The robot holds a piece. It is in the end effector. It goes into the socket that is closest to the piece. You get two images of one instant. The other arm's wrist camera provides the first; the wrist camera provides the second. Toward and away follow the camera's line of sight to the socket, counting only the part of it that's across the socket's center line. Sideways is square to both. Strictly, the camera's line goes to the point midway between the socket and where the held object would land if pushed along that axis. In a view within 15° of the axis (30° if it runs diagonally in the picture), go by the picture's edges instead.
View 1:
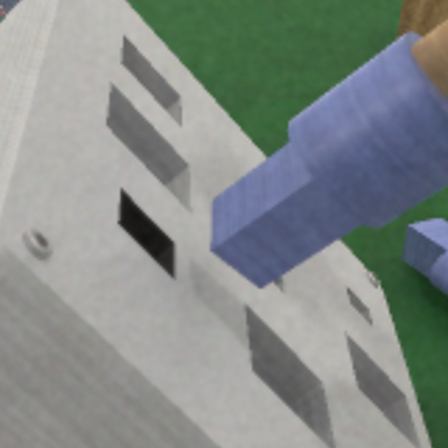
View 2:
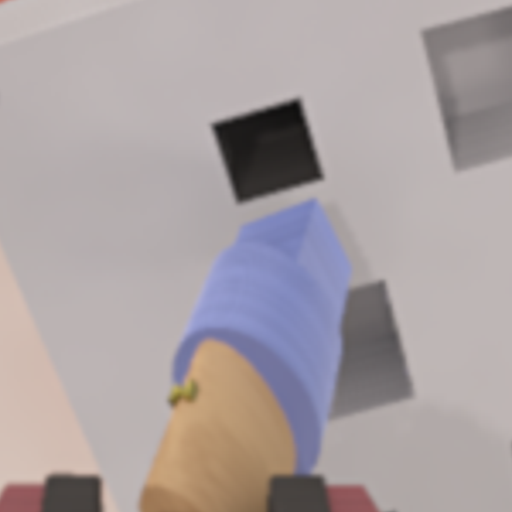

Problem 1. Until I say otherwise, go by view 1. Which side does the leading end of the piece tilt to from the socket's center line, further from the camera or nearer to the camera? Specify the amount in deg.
13° further
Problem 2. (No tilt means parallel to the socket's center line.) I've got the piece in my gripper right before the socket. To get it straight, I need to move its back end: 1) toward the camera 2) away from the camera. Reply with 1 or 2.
2
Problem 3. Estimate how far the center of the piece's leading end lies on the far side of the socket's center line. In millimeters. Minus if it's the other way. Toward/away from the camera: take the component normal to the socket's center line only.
4.0
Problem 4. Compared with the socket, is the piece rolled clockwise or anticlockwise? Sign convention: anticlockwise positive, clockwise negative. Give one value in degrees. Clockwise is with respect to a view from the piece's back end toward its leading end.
11
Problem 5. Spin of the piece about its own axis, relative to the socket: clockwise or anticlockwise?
Anticlockwise
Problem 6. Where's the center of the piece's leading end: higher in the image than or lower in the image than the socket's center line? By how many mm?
9.4 mm lower
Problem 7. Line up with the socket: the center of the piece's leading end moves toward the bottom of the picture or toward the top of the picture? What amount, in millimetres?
9.4 mm up
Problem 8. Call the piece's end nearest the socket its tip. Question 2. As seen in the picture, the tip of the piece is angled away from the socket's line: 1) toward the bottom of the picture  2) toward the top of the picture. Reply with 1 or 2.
2
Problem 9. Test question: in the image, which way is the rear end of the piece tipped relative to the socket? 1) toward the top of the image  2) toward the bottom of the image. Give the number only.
2
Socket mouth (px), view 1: (147, 233)
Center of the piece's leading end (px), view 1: (234, 245)
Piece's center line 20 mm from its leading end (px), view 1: (345, 168)
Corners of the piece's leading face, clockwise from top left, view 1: (211, 203), (257, 239), (258, 287), (210, 251)
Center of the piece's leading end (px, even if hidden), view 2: (297, 244)
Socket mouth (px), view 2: (268, 151)
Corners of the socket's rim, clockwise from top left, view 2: (210, 123), (300, 96), (325, 179), (237, 205)
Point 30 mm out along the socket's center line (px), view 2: (289, 254)
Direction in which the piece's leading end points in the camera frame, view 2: [0.21, -0.53, 0.82]
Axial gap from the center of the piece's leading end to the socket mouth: 8.0 mm
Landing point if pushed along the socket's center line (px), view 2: (291, 218)
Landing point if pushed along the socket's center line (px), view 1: (193, 278)
